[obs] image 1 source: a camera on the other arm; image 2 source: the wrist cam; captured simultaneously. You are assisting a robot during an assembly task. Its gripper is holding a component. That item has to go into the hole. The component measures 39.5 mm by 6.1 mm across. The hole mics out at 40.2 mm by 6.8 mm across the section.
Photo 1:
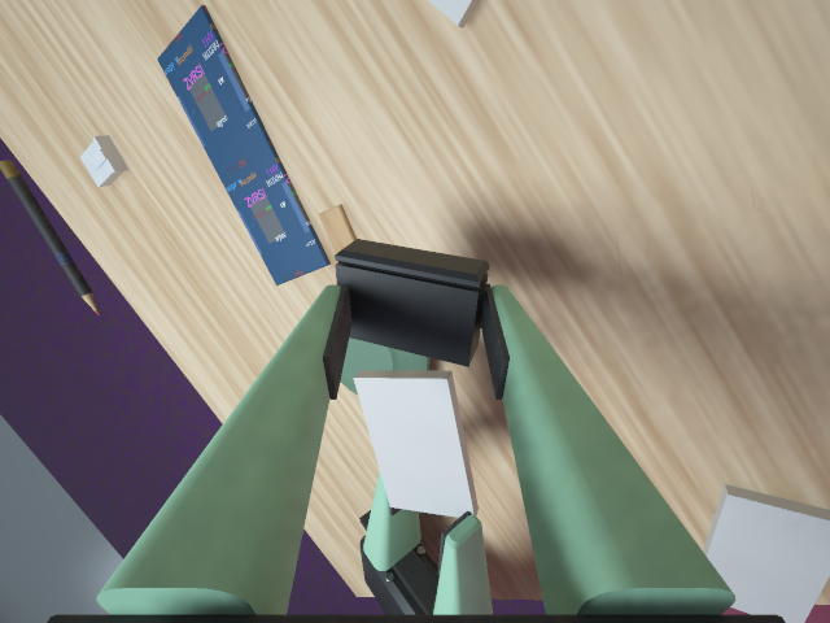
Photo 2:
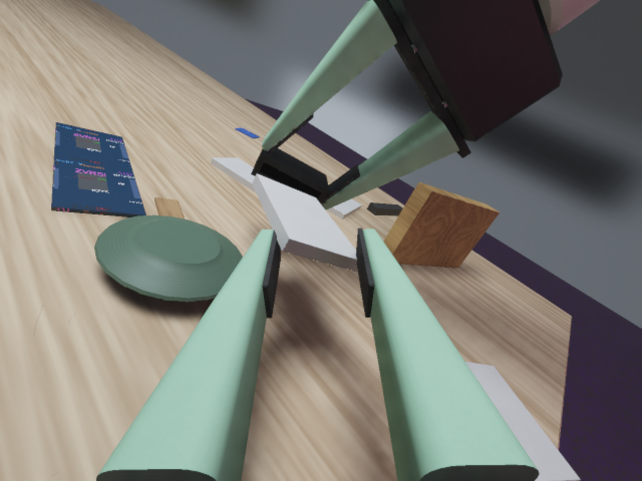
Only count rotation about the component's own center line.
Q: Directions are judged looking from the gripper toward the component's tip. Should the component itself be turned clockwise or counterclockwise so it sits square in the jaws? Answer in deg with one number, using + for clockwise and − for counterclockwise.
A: -31
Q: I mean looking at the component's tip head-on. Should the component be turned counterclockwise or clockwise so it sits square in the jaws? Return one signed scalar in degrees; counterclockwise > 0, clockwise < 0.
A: -31
